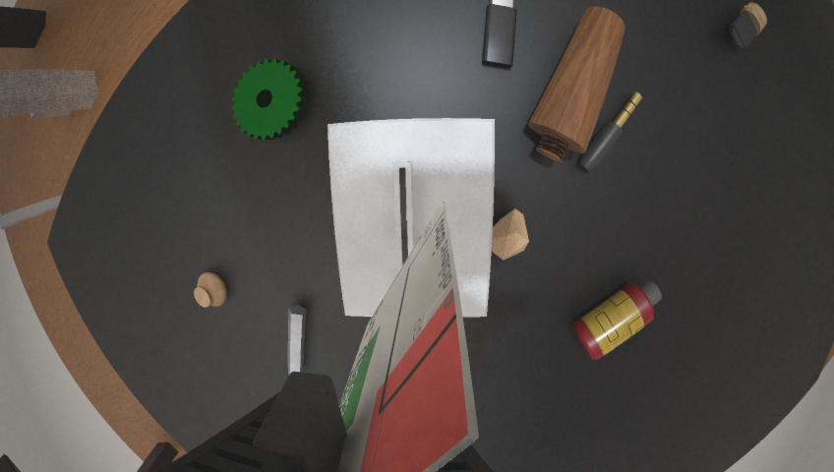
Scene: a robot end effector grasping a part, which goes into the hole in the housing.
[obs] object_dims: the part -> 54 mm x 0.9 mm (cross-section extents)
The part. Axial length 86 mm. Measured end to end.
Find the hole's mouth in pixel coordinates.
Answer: (404, 242)

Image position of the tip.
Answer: (402, 267)

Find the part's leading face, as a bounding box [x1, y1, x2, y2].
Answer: [369, 204, 442, 321]

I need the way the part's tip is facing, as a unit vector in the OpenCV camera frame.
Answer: [0.03, -0.31, 0.95]

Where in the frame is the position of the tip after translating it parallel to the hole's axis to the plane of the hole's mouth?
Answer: (405, 256)

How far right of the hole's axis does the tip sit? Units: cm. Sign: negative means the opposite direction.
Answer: +0.19

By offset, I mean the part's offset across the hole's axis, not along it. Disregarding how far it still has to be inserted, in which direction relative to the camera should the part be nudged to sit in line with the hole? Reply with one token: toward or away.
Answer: toward

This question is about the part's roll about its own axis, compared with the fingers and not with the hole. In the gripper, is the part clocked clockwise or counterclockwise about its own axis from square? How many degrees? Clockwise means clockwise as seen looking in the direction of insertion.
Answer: 31 degrees clockwise

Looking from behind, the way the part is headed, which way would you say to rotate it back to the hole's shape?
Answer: Counterclockwise.

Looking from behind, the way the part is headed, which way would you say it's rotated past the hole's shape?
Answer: Clockwise.

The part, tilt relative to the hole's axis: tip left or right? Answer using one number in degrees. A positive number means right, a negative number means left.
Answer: 0
